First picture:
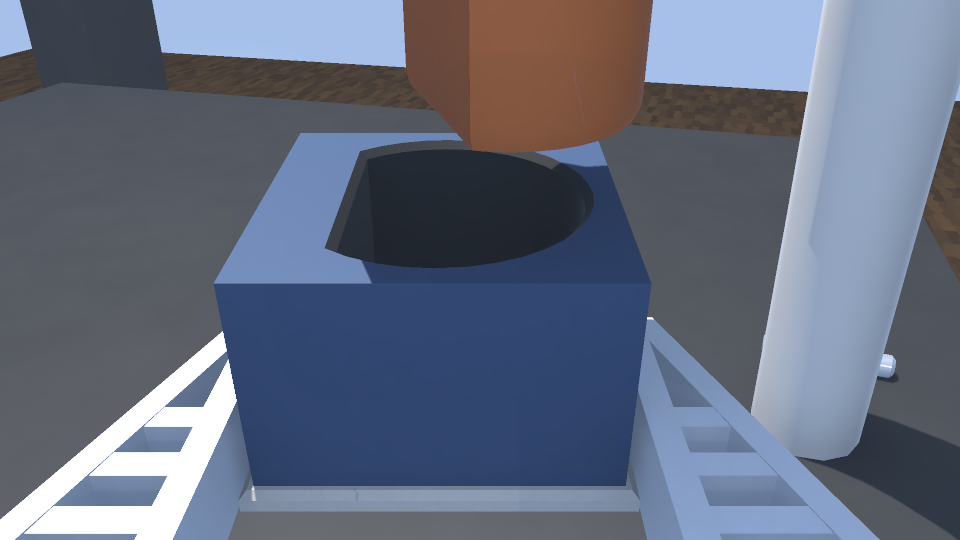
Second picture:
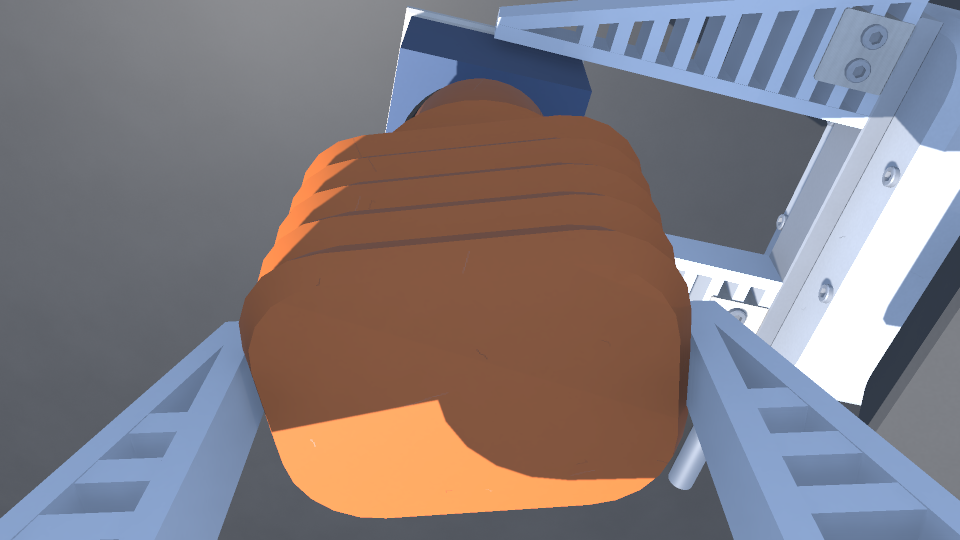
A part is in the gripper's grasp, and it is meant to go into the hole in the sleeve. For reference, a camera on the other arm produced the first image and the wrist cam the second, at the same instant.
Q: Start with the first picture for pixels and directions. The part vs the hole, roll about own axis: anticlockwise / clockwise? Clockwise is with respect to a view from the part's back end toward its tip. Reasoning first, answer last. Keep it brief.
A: Across its tip, its midline runs from [411, 117] to [595, 96]
Matched to the hole, that would run from [408, 106] to [605, 106]
So it's rolled about 19° anticlockwise
So: anticlockwise
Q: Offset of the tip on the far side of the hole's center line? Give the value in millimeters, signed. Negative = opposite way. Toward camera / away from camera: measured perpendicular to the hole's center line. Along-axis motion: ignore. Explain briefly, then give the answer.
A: The first picture: tip at [507, 106], hole at [441, 193]
The second picture: tip at [479, 145], hole at [475, 158]
Let g be the gap along the axis, d the offset away from the first picture's camera, and s the offset to the right in the first picture
s ≈ 7.8 mm
In the first picture it looks 9.9 mm out along the axis: 0.91 g + 0.41 d - 0.02 s = 9.9
In the second picture it looks 0.6 mm across the axis (right is positive): -0.99 d + 0.17 s = 0.6
Solving: g = 10.7 mm, d = 0.7 mm
So: 0.7
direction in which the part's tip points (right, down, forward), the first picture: [0.00, 0.87, 0.50]
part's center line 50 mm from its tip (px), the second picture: [474, 268]
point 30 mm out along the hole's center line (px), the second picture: [473, 220]
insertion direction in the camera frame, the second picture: [0.01, -0.53, 0.85]
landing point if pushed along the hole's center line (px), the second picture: [480, 127]
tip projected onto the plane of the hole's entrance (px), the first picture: [505, 190]
